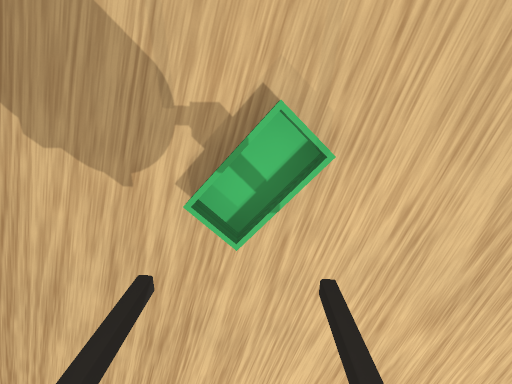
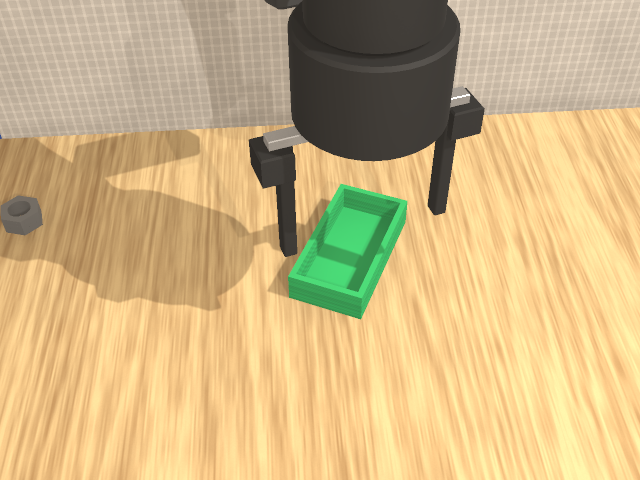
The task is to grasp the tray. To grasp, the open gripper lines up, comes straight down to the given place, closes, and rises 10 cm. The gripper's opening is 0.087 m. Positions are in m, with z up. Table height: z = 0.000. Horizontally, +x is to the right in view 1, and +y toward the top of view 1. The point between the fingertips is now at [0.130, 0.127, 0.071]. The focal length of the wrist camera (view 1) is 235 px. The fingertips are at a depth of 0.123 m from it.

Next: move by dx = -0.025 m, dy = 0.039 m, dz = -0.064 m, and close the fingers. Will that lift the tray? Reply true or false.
true

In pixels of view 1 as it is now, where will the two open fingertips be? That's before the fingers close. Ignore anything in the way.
[150, 180] and [268, 182]

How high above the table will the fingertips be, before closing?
0.007 m

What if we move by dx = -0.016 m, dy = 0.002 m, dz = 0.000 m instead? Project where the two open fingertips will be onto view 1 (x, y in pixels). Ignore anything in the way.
[122, 279] and [288, 282]

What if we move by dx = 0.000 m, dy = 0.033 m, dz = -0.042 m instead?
[174, 197] and [307, 200]

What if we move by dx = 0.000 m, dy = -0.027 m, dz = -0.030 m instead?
[177, 286] and [305, 289]

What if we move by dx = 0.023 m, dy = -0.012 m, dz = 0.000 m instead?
[199, 302] and [360, 305]

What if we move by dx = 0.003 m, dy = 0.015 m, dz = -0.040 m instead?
[181, 223] and [311, 226]

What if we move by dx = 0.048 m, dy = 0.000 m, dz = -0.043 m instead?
[249, 242] and [374, 244]

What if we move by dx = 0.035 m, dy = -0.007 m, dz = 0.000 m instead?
[220, 294] and [383, 298]

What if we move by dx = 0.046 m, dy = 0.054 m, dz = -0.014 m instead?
[241, 177] and [411, 181]
